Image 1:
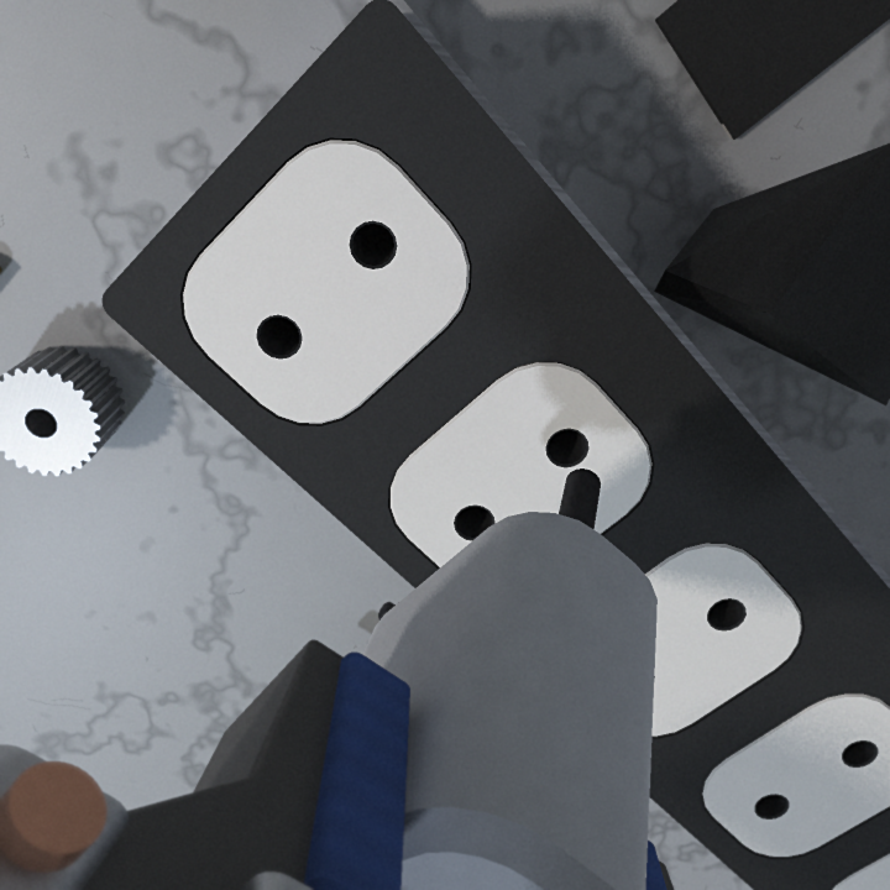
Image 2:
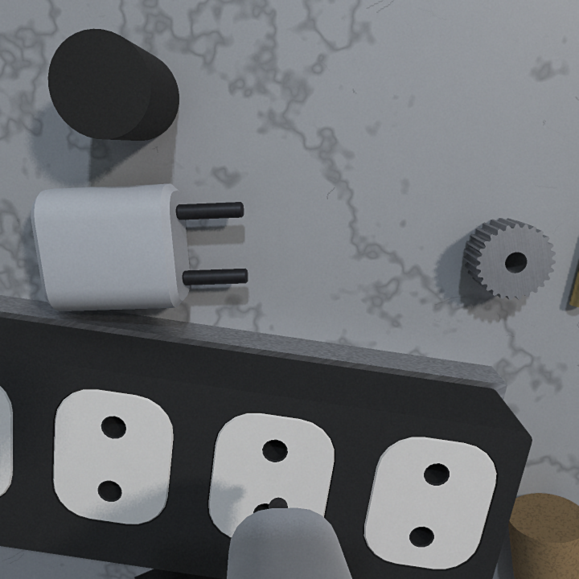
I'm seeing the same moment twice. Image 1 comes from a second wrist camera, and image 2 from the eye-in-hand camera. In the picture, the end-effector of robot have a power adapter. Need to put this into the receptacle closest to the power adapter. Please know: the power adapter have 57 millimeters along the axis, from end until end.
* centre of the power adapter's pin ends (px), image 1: (532, 521)
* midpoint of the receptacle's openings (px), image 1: (519, 486)
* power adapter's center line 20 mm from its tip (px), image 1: (505, 626)
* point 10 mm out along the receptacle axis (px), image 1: (526, 517)
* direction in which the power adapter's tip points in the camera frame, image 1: [0.25, -0.51, 0.83]
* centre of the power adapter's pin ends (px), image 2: (277, 548)
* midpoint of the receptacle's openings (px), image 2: (270, 483)
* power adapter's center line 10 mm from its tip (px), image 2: (280, 571)
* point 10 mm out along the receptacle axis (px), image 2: (267, 507)
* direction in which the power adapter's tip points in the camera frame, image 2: [-0.07, 0.00, 1.00]
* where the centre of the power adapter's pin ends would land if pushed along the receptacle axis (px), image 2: (281, 494)
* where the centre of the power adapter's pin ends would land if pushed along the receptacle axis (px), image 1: (519, 459)
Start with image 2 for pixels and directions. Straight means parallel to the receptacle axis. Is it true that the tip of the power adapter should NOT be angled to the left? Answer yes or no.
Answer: yes
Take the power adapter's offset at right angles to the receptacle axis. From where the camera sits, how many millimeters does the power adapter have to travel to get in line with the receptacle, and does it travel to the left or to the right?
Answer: 3.3 mm, to the left
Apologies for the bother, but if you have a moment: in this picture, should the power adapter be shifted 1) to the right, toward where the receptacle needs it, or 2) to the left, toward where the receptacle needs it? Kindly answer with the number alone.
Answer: 2
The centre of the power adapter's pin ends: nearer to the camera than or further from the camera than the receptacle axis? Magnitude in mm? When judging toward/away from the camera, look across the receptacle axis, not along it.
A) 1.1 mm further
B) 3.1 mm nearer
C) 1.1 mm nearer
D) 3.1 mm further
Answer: D
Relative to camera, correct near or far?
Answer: Near
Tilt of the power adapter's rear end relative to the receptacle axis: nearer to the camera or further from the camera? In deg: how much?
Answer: 15° nearer
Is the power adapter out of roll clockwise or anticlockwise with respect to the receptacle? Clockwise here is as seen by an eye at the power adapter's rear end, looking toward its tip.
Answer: anticlockwise
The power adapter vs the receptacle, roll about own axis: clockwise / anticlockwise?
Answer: anticlockwise
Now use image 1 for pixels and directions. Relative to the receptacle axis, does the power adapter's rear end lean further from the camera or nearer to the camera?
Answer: further
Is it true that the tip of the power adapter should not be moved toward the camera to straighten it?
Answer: Yes
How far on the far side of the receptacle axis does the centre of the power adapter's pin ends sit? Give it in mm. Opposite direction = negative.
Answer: -4.5
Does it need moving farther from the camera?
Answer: Yes.
